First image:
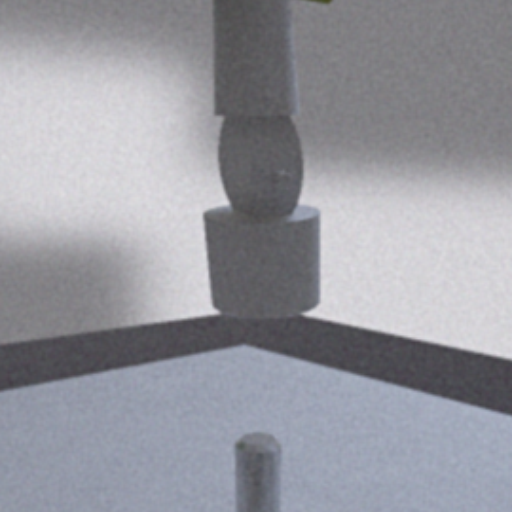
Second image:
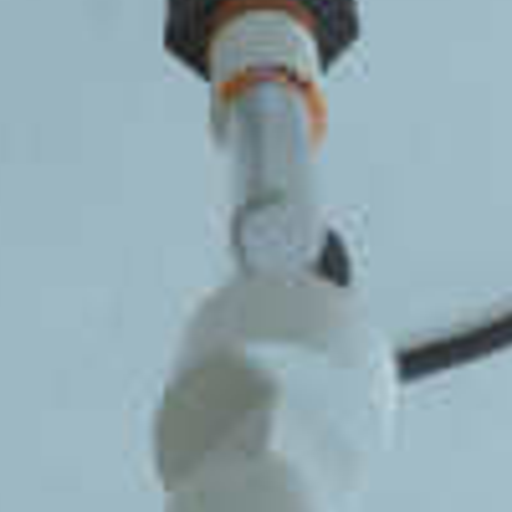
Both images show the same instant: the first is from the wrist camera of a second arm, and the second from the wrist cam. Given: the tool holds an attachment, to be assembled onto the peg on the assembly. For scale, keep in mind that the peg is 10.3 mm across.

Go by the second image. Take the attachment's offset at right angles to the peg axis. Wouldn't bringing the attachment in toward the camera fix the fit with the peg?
Yes
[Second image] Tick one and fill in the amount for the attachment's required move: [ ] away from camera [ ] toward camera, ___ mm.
Toward camera, 2 mm
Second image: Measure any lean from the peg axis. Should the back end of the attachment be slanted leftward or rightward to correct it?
It should be slanted rightward.
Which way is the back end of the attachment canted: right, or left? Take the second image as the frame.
It's canted left.
